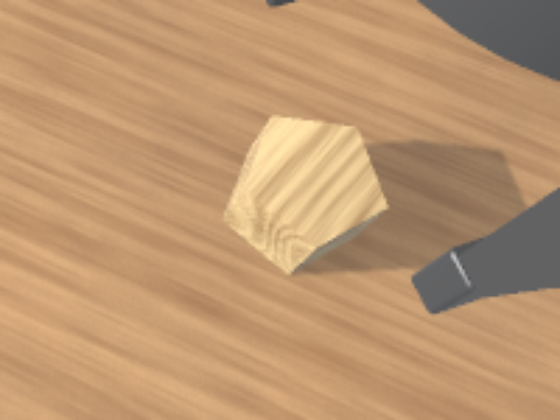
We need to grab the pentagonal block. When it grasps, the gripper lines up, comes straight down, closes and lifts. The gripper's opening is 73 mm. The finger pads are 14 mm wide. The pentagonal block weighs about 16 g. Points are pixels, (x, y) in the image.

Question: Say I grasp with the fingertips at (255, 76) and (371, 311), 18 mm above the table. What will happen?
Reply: It's held firmly, and lifts cleanly.
